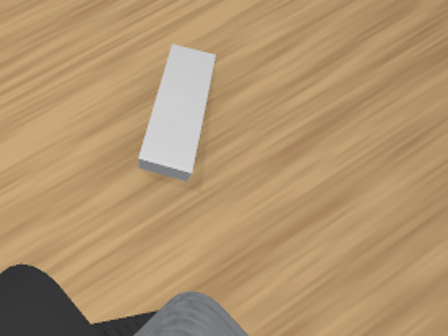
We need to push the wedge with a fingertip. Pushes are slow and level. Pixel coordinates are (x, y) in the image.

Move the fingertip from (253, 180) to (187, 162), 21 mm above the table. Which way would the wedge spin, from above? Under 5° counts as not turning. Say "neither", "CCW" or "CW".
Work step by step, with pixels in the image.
In the image, it goes mostly left.
The center of mass is at (175, 122). Projected to the push's height, it's at (176, 117).
The push's line passes below the center of mass.
Pushing left, below the center of mass, turns it clockwise.
Answer: CW
